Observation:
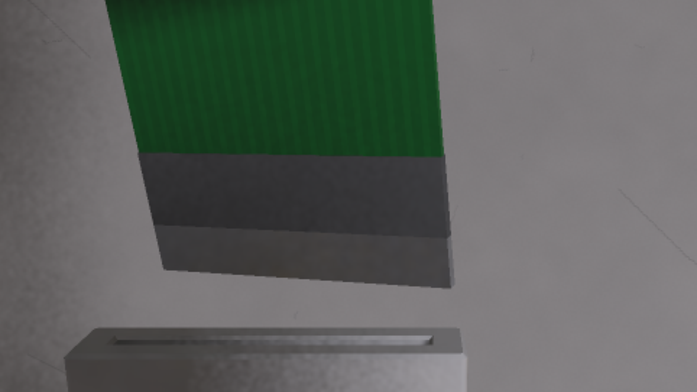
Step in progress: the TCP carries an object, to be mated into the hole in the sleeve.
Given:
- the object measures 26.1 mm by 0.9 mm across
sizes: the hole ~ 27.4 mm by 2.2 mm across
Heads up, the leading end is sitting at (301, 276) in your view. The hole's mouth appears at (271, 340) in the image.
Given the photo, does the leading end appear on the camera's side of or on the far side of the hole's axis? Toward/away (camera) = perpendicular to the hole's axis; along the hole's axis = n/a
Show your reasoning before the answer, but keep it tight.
Leading end at (301, 276), hole at (271, 340)
Gap along the axis ≈ 6.5 mm
Pushed straight in, it lands at (304, 354)
Its miss has a component of 15.3 px towards the camera
Scale that way ≈ 3.41 px/mm
Offset = 15.3 / 3.41 = 4.5 mm
Final answer: camera's side
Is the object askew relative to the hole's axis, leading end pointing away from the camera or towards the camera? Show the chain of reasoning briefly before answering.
Leading end at (301, 276)
10 mm back along its center line: (282, 153)
If it were straight, that would be at (296, 149)
The difference has a component of 1.9 px towards the camera
At about 1.44 px/mm, that's 1.9 / 1.44 = 1.3 mm
Its rear end leans asin(1.3 / 10) = 7° that way, so its leading end points away from the camera
Final answer: away
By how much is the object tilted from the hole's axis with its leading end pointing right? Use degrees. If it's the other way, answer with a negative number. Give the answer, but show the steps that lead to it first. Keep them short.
Leading end at (301, 276)
10 mm back along its center line: (282, 153)
If it were straight, that would be at (296, 149)
The difference has a component of 14.1 px left
At about 13.14 px/mm, that's 14.1 / 13.14 = 1.1 mm
Its rear end leans asin(1.1 / 10) = 6° that way, so its leading end points right
Final answer: +6
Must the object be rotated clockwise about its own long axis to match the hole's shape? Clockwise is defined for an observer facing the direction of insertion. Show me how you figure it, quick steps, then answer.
Across its leading end, its midline runs from (168, 268) to (449, 286)
Matched to the hole, that would run from (145, 290) to (459, 263)
So it's rolled about 22° clockwise
Final answer: no
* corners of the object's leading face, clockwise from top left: (166, 270), (171, 266), (451, 284), (447, 288)
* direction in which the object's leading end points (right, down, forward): [0.09, 0.87, 0.48]
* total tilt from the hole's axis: 10 deg
